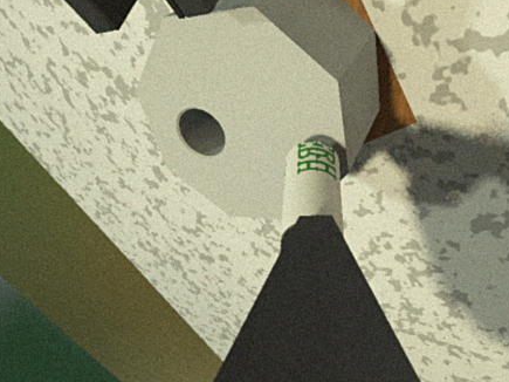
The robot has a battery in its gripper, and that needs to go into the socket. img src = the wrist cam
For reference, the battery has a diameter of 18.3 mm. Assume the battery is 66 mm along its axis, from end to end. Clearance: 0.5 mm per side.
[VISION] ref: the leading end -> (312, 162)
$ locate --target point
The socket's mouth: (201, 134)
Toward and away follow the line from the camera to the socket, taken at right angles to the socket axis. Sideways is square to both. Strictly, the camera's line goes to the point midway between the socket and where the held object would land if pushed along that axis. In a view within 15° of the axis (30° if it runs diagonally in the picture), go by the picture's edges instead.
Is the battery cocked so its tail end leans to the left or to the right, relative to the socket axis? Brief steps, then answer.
Leading end at (312, 162)
20 mm back along its center line: (312, 202)
If it were straight, that would be at (292, 194)
The difference has a component of 19.5 px to the right
At about 3.18 px/mm, that's 19.5 / 3.18 = 6.1 mm
Its tail end leans asin(6.1 / 20) = 18° that way, so its leading end points to the left
So: Right
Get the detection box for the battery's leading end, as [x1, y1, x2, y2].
[285, 140, 338, 183]
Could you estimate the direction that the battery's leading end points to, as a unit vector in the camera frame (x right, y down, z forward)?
[0.00, -0.75, 0.66]
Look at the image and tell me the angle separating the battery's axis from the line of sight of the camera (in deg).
37
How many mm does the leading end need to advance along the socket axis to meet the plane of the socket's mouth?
6.5 mm
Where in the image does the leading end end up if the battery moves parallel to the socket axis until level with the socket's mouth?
(317, 153)
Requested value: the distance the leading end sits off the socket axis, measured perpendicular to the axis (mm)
46.1
